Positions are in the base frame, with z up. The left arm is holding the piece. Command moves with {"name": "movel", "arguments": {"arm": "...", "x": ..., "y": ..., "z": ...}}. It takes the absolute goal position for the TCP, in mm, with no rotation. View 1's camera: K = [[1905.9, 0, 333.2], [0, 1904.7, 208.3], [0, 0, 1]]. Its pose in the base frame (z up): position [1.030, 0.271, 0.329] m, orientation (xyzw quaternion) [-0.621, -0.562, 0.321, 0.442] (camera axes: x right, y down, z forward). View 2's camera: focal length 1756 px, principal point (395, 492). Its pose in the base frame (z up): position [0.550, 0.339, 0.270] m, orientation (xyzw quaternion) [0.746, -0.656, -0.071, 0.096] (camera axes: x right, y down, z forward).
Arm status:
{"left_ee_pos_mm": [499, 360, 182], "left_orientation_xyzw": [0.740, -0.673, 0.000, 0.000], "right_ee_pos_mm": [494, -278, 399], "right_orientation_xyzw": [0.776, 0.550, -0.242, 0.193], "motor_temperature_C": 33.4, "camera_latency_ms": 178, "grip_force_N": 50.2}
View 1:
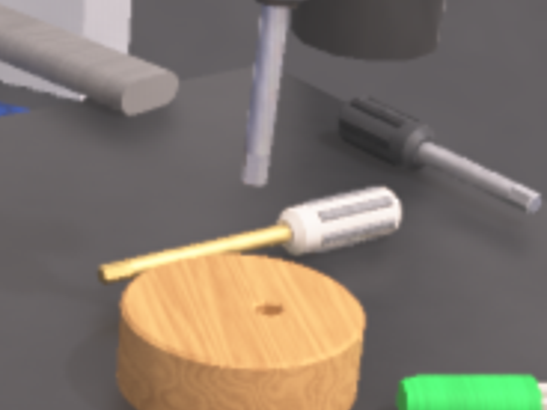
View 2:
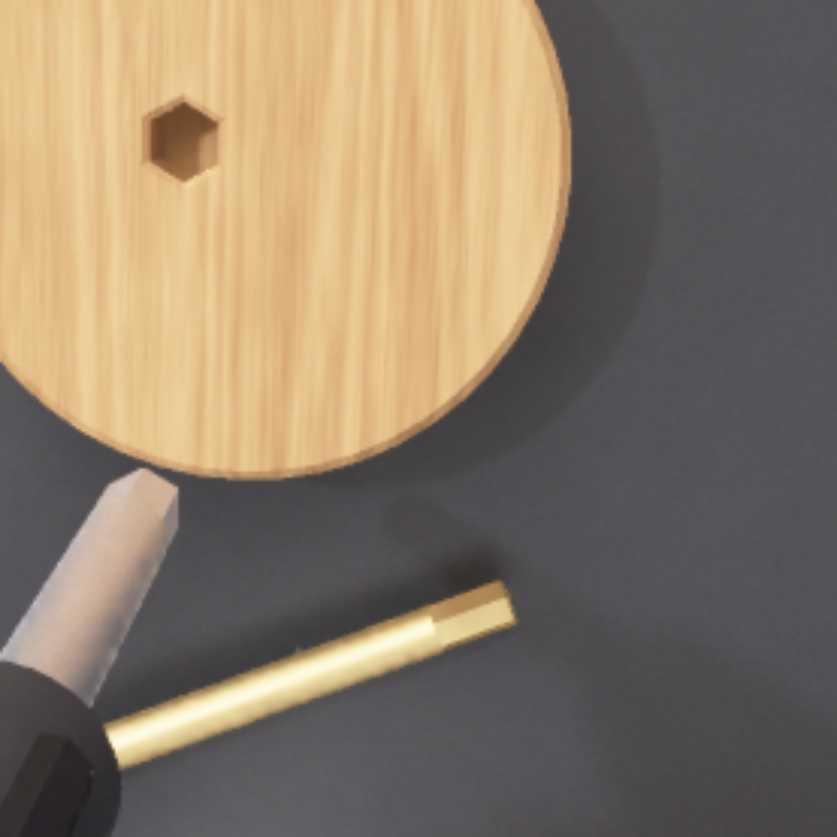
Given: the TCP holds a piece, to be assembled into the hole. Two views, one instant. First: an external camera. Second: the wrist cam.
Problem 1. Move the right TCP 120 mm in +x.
{"name": "movel", "arguments": {"arm": "right", "x": 614, "y": -278, "z": 399}}
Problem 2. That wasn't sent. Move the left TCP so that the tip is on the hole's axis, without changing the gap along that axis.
{"name": "movel", "arguments": {"arm": "left", "x": 533, "y": 362, "z": 182}}
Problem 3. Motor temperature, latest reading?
33.4 C
